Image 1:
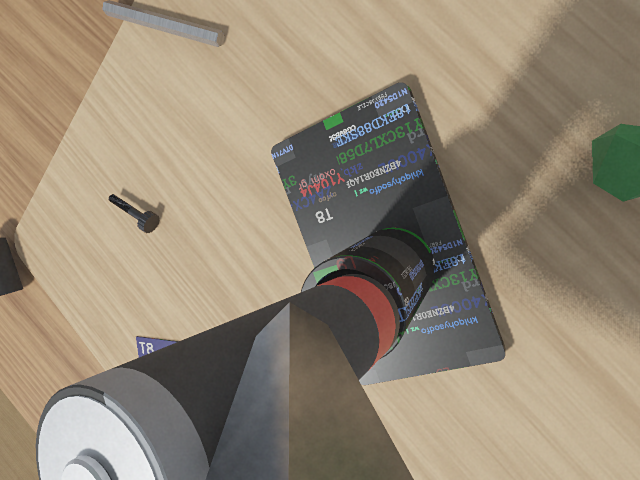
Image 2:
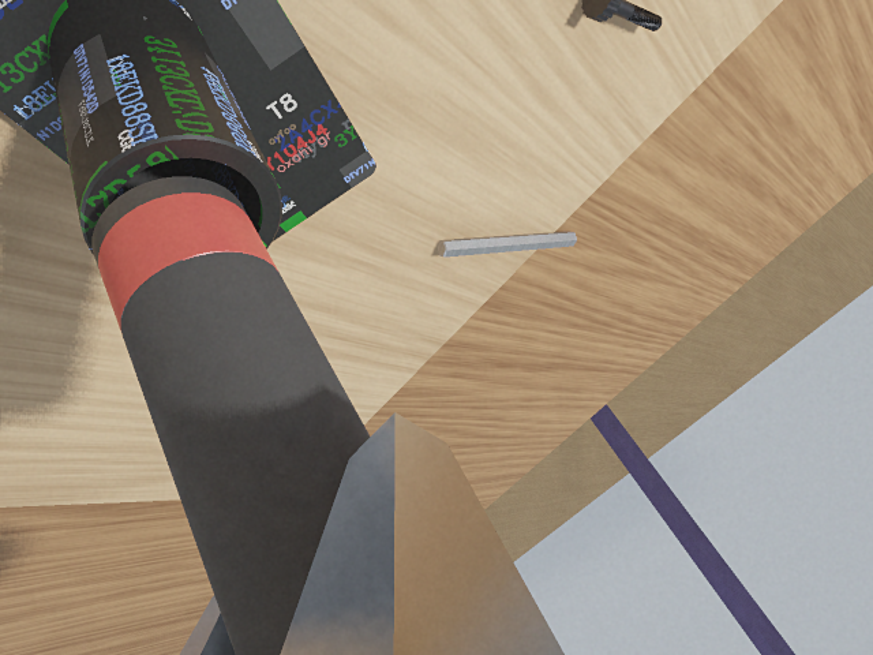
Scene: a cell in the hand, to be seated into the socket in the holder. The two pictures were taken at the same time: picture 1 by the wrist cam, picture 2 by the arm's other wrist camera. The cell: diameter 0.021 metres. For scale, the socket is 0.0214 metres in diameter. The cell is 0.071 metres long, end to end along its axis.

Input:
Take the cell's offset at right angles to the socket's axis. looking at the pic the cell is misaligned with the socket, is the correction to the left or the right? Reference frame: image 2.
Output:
to the right
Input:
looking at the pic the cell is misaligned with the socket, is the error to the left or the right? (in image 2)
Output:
to the left
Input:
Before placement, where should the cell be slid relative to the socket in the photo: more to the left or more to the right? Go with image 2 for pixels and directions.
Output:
It should be slid more to the right.
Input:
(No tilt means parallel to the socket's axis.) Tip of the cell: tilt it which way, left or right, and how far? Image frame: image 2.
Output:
5° to the right
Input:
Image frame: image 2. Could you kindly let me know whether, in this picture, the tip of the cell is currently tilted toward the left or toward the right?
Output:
The tip is tilted toward the left.
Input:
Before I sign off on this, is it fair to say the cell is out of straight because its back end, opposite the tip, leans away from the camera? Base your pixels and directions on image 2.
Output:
Yes
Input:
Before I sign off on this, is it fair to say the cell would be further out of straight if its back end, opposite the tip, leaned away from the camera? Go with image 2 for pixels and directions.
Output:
Yes
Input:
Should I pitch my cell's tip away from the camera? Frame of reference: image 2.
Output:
Yes.
